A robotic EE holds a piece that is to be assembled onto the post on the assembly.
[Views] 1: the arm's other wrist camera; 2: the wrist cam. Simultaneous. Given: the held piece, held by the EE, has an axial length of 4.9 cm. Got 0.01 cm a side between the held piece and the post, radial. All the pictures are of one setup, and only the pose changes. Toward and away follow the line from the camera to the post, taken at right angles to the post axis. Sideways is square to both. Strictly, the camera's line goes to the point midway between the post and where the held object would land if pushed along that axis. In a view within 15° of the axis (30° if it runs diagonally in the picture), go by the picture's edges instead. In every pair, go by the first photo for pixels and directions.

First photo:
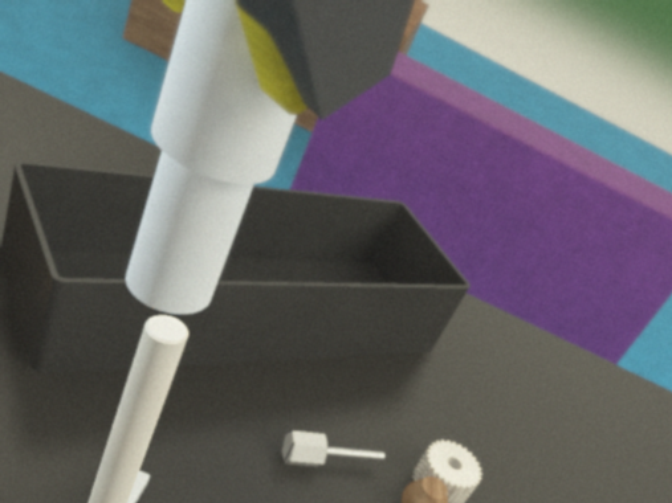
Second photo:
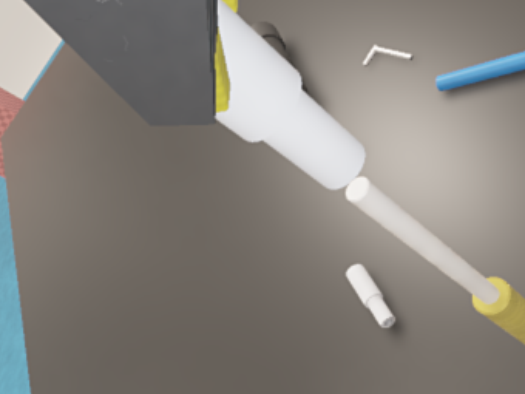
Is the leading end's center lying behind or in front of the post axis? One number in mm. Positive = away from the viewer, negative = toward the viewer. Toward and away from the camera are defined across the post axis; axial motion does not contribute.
-2
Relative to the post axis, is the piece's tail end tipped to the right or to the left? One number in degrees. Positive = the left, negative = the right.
0
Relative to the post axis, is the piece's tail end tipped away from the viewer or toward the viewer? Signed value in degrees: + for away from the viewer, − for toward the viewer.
0
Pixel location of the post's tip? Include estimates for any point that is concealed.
[167, 327]

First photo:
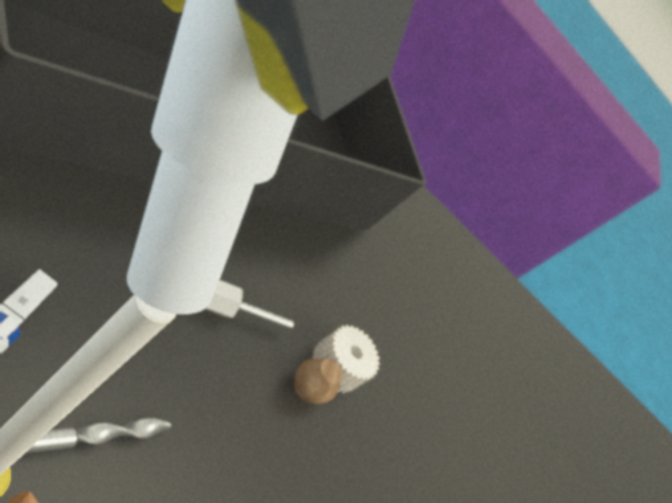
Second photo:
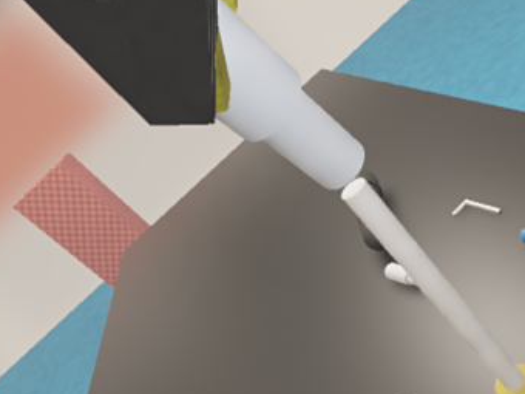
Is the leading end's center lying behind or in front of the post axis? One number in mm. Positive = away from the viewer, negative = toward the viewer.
-1
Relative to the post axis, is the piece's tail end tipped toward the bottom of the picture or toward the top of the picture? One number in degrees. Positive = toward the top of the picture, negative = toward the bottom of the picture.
21
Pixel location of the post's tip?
[158, 302]

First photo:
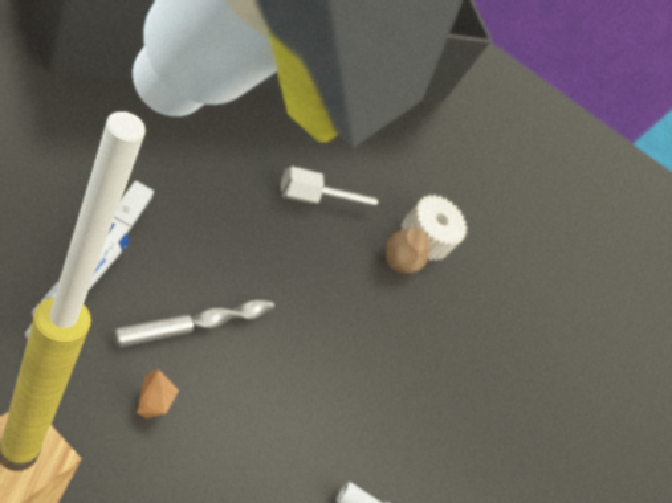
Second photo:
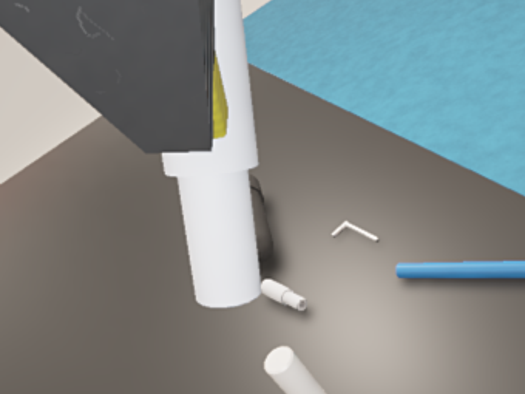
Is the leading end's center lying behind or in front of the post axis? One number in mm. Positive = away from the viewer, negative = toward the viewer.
-1
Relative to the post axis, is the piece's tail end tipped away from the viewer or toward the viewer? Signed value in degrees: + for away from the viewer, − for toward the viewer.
-31
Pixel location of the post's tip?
[126, 125]
